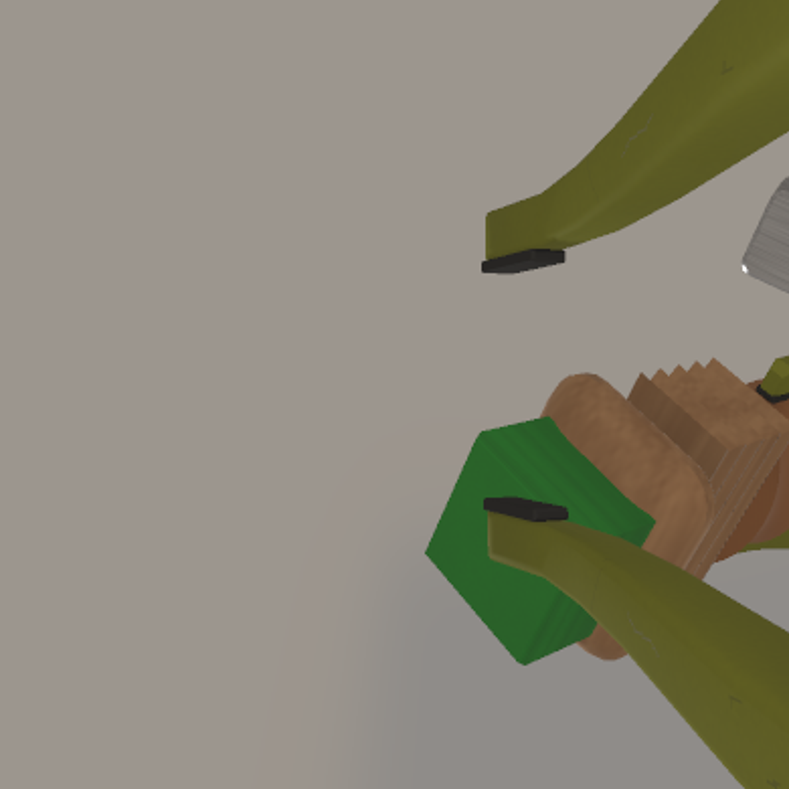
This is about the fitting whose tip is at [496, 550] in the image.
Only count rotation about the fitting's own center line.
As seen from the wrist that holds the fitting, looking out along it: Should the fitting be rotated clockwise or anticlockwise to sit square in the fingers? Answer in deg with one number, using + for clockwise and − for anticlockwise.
3

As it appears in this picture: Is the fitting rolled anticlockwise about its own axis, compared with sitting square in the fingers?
No

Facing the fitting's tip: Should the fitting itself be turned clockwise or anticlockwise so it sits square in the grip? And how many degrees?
Anticlockwise, 3 degrees

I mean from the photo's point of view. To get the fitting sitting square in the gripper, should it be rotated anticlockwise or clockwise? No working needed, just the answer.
Anticlockwise
